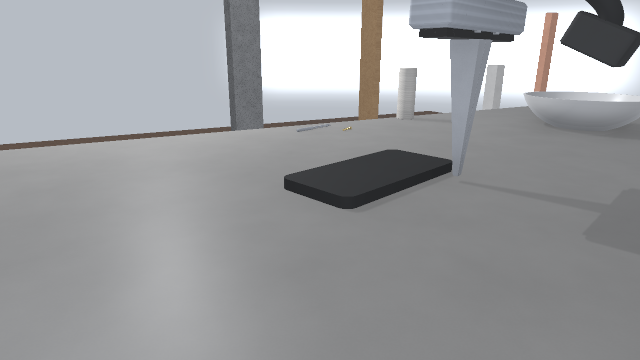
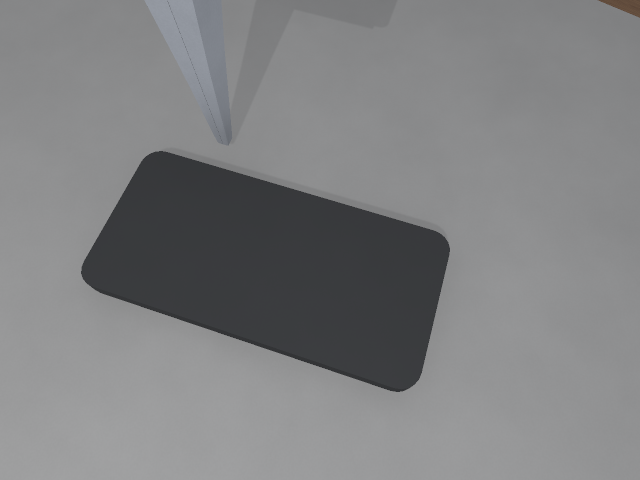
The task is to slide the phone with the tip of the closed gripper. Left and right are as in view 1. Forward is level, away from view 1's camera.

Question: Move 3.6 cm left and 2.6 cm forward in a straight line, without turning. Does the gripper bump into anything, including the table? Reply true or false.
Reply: true
